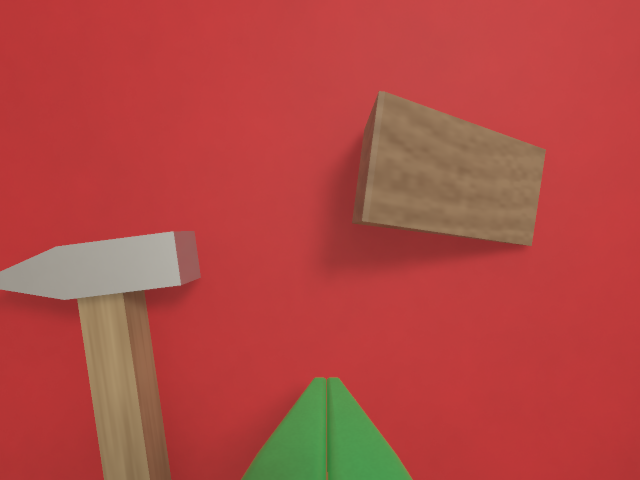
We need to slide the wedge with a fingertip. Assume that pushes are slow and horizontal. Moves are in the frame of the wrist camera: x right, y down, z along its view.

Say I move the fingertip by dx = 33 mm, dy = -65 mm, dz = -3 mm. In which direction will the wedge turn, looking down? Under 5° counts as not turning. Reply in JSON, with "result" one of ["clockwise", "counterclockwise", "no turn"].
{"result": "no turn"}
